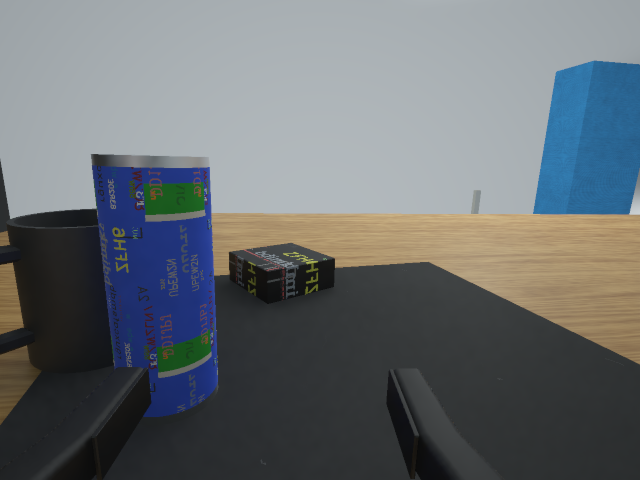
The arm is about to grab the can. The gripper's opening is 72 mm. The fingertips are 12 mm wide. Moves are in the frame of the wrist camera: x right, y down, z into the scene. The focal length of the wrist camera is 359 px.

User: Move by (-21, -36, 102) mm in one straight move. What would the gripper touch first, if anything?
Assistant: The can

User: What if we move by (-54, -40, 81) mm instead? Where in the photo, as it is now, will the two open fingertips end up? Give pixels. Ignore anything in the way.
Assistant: (120, 246) and (257, 249)
